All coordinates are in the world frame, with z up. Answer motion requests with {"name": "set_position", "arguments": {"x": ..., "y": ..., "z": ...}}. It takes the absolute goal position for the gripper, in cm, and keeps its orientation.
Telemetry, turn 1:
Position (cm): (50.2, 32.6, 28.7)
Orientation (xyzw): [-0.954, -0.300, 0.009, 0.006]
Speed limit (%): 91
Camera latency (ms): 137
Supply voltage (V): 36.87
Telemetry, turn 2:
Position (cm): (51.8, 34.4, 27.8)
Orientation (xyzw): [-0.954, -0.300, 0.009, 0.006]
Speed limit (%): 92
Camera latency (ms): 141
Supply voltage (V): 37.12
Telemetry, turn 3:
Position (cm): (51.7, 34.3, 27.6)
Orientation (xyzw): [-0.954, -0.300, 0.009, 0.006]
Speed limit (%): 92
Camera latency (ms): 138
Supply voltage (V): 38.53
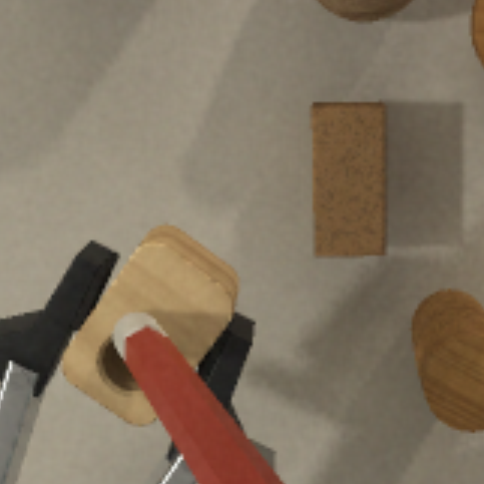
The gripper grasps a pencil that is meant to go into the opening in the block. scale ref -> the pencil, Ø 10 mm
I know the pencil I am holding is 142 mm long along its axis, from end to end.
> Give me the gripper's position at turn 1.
(50.2, 32.6, 28.7)
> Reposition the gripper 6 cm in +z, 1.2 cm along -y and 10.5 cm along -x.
{"name": "set_position", "arguments": {"x": 41.2, "y": 33.1, "z": 33.6}}
